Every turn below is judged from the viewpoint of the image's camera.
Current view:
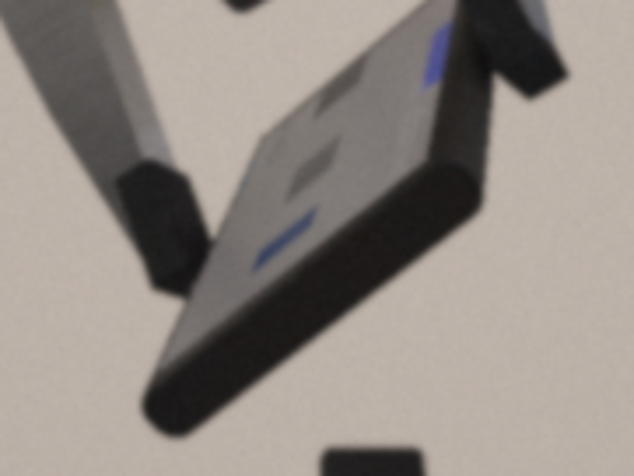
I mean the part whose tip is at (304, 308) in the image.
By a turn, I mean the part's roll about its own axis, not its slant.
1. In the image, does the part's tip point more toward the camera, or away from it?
toward

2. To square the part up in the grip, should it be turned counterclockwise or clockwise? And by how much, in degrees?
8.1° clockwise
